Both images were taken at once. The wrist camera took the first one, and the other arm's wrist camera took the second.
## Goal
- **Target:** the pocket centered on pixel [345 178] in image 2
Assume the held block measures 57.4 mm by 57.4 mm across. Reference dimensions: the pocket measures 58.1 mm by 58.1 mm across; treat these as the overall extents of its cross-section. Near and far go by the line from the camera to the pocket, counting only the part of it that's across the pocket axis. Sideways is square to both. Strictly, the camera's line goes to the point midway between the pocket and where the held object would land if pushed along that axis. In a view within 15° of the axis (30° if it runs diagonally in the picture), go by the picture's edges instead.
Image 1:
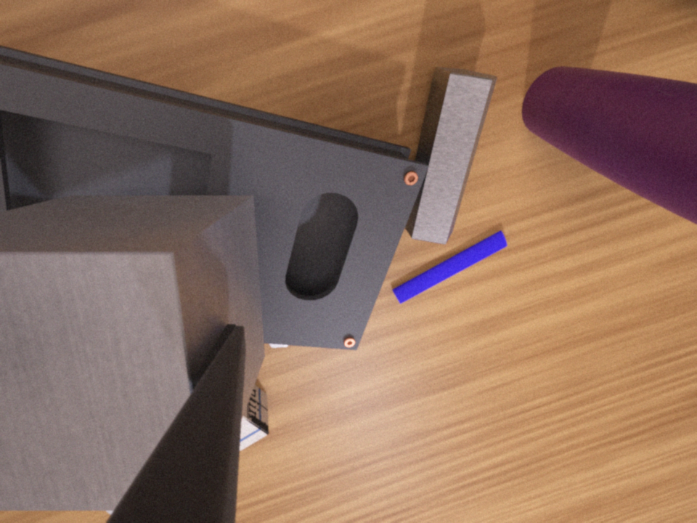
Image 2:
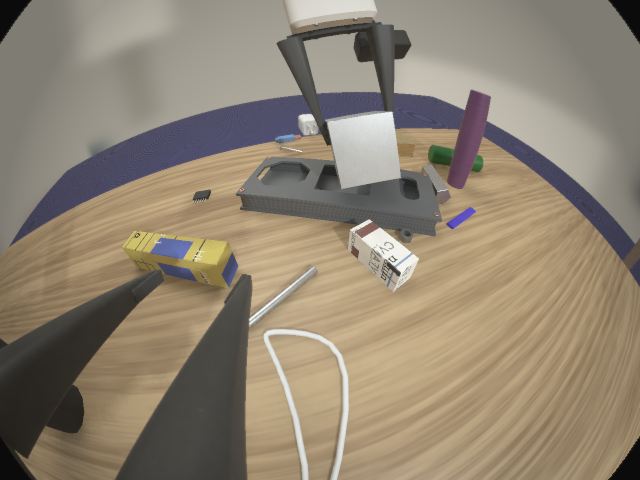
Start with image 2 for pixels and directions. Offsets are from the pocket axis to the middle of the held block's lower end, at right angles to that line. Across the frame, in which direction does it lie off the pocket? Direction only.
right

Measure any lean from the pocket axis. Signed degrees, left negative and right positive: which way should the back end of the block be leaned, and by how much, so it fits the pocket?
+14°

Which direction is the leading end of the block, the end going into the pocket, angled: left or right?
right

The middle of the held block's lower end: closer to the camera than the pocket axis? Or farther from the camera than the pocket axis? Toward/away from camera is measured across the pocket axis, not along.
closer

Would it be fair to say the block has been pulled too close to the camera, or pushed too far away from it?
pulled

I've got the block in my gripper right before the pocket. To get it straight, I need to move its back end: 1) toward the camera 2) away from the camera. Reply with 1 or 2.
1

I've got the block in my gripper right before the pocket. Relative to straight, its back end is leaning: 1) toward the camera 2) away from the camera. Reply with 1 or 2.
2

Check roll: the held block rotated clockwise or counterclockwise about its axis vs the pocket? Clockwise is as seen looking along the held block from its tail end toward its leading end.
counterclockwise

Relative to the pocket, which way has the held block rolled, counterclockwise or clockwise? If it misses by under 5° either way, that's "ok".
counterclockwise

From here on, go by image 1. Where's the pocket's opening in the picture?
(110, 218)

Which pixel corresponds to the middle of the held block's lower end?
(174, 280)

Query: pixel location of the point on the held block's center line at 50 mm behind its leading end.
(83, 360)

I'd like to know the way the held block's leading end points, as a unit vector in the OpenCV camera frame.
[0.00, -0.31, 0.95]

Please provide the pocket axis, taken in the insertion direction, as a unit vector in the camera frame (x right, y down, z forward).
[-0.20, -0.53, 0.83]

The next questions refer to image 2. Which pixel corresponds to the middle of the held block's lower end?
(365, 175)

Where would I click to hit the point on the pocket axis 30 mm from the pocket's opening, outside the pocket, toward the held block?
(346, 154)

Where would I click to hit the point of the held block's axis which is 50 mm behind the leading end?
(357, 128)

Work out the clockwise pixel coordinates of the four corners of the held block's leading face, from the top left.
(336, 173), (384, 164), (400, 178), (341, 189)

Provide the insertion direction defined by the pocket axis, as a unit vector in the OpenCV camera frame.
[0.01, 0.70, 0.72]

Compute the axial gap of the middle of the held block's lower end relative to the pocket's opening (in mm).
13.9 mm

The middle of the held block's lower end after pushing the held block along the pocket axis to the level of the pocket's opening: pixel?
(364, 186)

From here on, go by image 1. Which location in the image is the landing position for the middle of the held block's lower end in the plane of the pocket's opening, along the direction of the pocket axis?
(180, 258)
